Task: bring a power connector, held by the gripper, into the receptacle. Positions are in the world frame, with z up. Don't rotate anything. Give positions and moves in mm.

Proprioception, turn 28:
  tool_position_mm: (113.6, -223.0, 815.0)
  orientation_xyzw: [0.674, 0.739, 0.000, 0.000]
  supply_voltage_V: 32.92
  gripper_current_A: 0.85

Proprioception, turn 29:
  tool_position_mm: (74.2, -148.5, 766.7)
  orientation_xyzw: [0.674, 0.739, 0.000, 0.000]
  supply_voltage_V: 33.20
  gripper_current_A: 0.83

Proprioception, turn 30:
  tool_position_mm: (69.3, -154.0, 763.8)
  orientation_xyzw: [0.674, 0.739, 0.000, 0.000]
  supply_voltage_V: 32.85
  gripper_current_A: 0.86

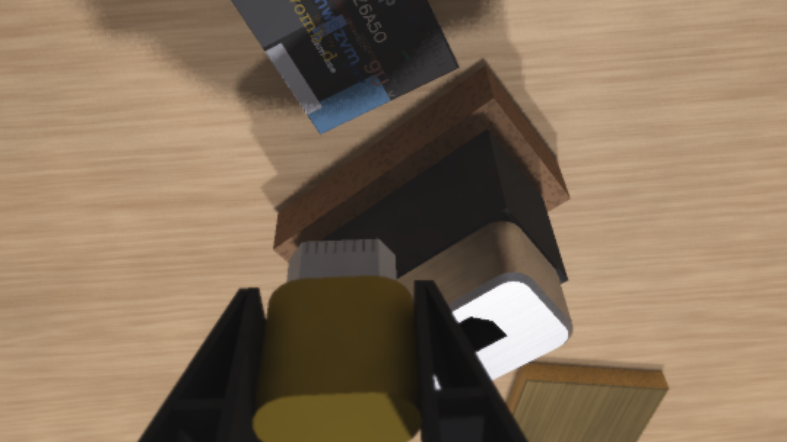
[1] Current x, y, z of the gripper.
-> (69.3, -154.0, 763.8)
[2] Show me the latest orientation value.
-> [0.674, 0.739, 0.000, 0.000]
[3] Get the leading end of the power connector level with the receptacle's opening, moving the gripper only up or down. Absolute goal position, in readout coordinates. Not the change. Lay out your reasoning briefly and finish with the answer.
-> Now at (69.3, -154.0, 763.8)
Move by (0.0, 0.0, -7.9)
x: 69.3 + 0.0 = 69.3
y: -154.0 + 0.0 = -154.0
z: 763.8 - 7.9 = 755.9
Final answer: (69.3, -154.0, 755.9)
